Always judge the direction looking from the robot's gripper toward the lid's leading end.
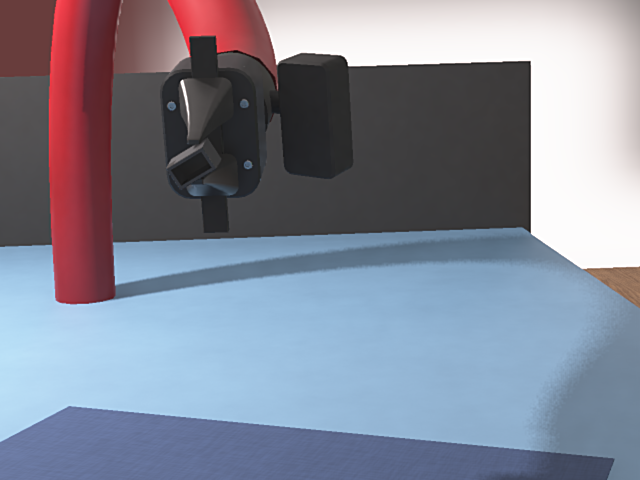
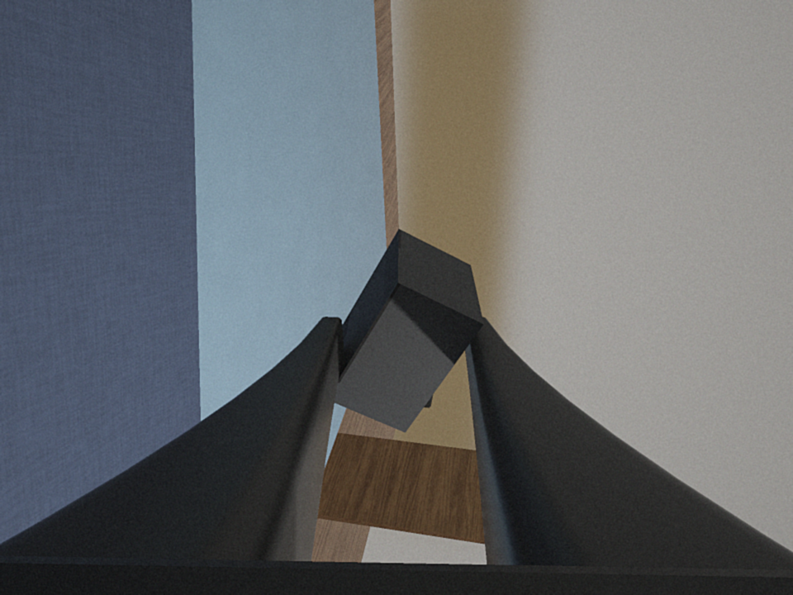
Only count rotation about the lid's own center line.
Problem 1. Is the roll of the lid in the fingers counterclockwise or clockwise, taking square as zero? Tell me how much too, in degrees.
29.3° clockwise
